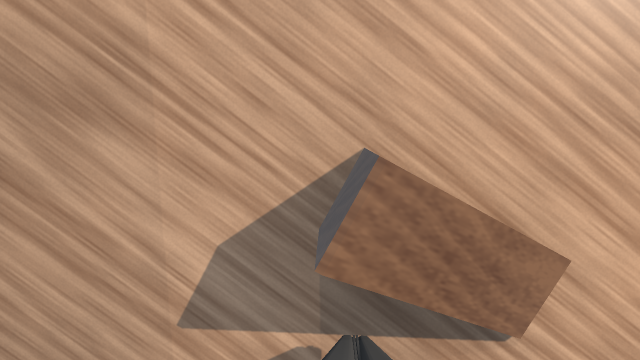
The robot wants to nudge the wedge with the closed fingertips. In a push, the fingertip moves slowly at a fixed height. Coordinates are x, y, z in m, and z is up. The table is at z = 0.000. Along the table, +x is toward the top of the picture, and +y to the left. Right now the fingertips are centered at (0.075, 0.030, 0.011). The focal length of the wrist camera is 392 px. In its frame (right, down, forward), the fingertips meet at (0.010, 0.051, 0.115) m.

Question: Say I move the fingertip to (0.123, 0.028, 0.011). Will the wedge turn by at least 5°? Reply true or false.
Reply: true
